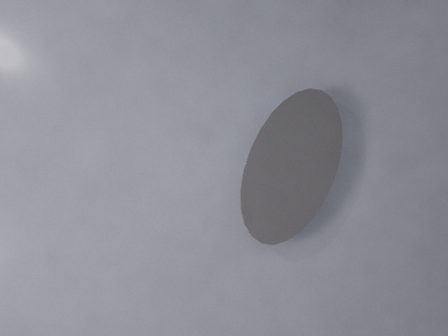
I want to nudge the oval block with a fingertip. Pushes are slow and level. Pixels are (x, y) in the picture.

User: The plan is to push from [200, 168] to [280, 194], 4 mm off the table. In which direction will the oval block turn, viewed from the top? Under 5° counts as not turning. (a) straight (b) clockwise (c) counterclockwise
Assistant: c
